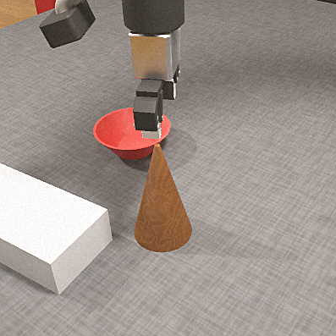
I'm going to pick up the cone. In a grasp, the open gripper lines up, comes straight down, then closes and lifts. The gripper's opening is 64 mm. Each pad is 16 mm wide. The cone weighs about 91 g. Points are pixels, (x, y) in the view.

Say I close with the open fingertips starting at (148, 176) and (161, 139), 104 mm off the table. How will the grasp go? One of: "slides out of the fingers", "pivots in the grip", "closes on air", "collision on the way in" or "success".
success
